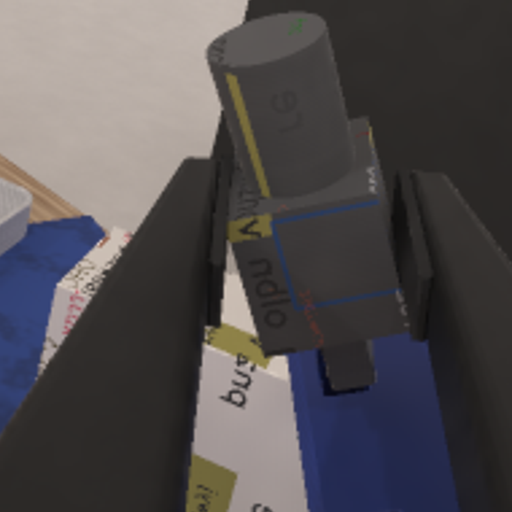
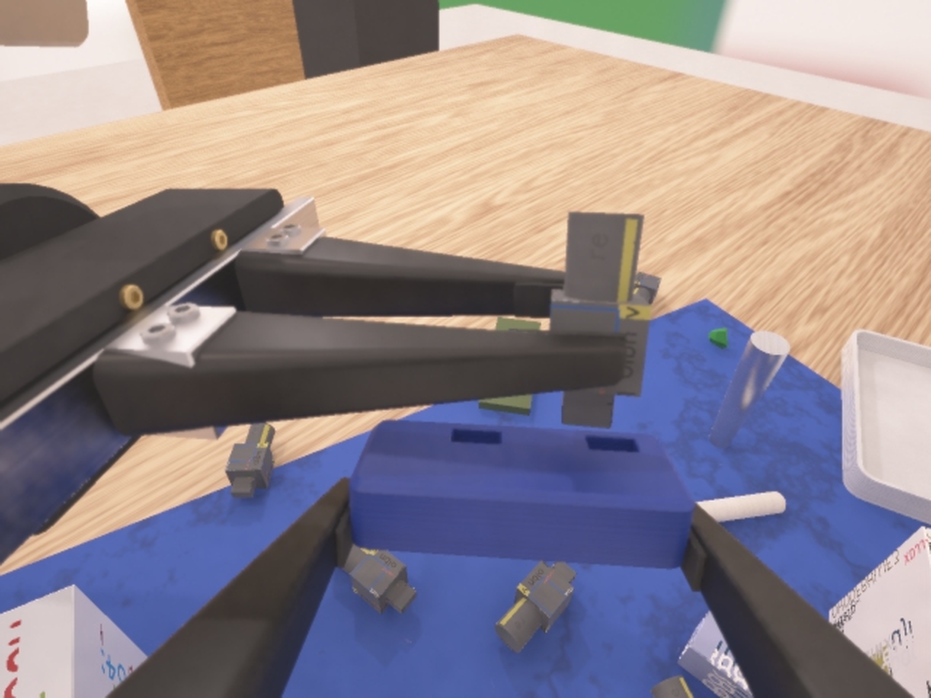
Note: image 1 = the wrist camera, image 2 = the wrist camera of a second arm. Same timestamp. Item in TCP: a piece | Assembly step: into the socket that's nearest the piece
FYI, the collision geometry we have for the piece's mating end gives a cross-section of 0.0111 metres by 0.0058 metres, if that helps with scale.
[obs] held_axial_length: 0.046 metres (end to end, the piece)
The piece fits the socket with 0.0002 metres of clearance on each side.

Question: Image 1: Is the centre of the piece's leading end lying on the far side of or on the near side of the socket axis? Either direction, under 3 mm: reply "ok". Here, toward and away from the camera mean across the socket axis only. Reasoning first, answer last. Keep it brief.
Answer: Image 1: tip at (352, 359), socket at (341, 363)
Image 2: tip at (585, 422), socket at (612, 443)
Let g be the gap along the axis, d the offset away from image 1's camera, and s the offset to the right in image 1
s ≈ 1.7 mm
In image 1 it looks 0.4 mm out along the axis: 0.79 g + 0.61 d = 0.4
In image 2 it looks -6.4 mm across the axis (right is positive): 0.98 d + 0.2 s = -6.4
Solving: g = 5.8 mm, d = -6.9 mm
Answer: Near side
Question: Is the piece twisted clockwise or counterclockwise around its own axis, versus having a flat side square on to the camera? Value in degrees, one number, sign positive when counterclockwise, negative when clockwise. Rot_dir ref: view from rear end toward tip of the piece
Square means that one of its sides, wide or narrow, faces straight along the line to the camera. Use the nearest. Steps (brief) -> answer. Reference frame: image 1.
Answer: Across its tip, its midline runs from (332, 363) to (373, 355)
Square to the camera, that would run from (332, 365) to (373, 353)
So it's rolled about 8° clockwise
Answer: -8
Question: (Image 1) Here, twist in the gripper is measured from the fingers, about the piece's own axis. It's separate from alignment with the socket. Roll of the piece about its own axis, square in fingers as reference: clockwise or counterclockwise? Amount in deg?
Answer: 2° clockwise
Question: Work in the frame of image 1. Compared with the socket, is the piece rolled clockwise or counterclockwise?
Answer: Clockwise
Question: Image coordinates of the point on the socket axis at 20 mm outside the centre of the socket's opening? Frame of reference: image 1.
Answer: (324, 236)
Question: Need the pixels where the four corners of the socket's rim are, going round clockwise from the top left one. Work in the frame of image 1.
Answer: (314, 340), (356, 334), (370, 388), (324, 395)
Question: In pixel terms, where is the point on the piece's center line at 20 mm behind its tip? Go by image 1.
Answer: (317, 227)
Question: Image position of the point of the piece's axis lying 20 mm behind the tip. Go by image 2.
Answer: (593, 336)
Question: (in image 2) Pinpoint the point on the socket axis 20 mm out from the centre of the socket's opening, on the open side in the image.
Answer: (623, 364)
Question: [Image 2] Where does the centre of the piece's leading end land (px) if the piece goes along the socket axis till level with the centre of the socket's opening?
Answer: (582, 444)
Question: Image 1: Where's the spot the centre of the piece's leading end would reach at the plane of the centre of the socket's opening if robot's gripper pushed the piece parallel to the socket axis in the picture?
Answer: (357, 396)
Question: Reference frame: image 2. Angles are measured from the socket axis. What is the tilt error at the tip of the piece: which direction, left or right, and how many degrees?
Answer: Right, 2°
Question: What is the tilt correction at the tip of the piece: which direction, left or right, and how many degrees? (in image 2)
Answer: Left, 2°
